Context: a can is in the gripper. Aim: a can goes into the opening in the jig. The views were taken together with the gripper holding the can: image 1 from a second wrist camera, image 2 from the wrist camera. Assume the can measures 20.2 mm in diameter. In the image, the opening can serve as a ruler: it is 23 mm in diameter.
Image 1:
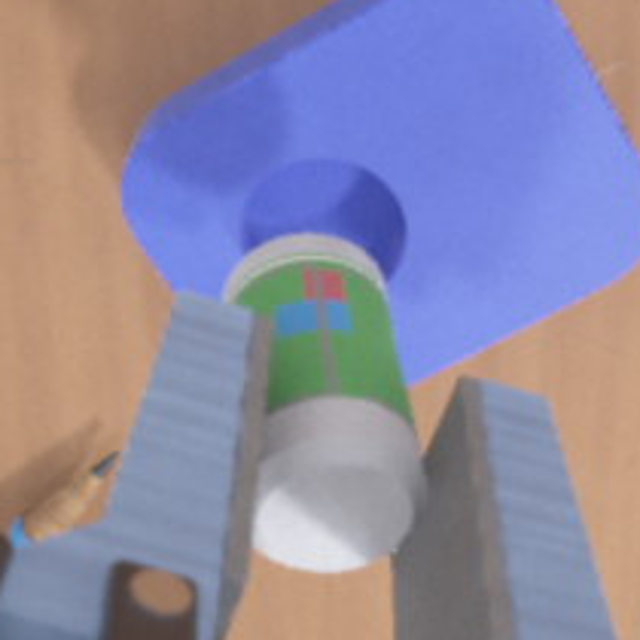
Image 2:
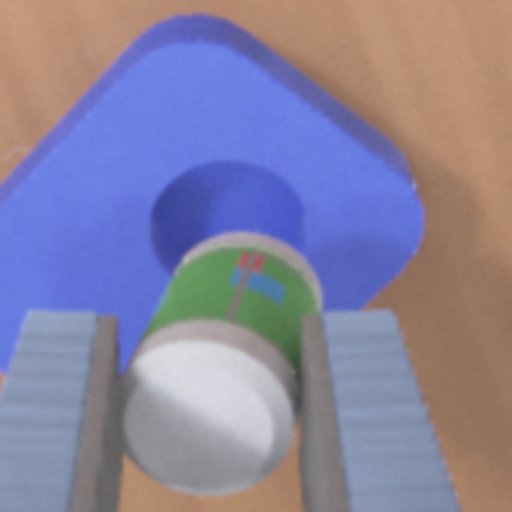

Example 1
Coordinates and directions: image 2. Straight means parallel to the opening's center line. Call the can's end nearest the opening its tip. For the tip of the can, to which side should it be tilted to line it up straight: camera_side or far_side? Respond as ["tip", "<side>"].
["tip", "camera_side"]

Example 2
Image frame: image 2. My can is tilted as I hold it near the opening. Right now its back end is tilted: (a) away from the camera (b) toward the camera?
b

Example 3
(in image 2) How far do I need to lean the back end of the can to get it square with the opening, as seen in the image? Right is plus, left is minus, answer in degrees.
9°

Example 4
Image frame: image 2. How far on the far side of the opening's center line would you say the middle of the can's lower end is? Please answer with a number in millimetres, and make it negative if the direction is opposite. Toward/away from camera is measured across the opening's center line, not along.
1

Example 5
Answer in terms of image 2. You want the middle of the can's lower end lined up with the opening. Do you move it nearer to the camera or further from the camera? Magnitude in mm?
nearer, 1 mm

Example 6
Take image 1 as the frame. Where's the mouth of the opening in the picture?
(322,235)

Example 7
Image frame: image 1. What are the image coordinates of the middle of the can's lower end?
(302,290)

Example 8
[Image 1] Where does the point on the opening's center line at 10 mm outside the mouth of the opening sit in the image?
(321,268)

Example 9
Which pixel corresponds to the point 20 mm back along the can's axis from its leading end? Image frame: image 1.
(317,397)

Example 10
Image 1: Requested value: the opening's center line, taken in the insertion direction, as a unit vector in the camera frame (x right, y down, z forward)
[-0.01, -0.40, 0.92]

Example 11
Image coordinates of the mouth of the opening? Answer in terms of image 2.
(228,230)

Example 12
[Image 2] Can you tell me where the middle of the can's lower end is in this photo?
(248,295)

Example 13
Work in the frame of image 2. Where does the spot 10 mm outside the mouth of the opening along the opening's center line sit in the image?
(228,262)

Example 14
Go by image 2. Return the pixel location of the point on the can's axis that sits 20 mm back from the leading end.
(225,357)

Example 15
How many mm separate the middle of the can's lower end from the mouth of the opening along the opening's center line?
19 mm

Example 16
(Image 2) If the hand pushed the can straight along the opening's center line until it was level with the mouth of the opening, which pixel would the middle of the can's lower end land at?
(245,233)

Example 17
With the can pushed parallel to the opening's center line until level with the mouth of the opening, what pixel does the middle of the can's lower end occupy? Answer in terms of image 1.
(306,226)
